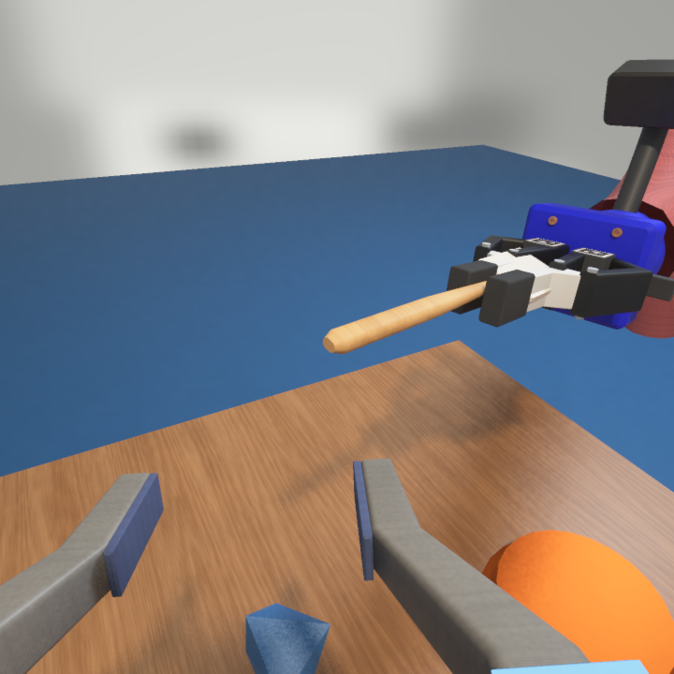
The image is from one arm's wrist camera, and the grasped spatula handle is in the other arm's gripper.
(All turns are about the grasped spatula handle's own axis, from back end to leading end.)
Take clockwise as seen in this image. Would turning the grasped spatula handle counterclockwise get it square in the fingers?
yes
